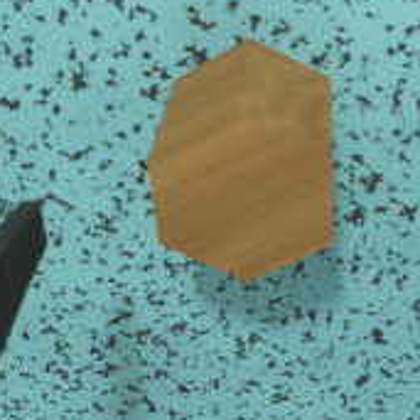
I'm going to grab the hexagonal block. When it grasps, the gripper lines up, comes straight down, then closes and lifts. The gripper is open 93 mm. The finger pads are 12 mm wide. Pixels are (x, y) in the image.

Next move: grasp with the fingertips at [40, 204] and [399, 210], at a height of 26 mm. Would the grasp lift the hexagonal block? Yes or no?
Yes
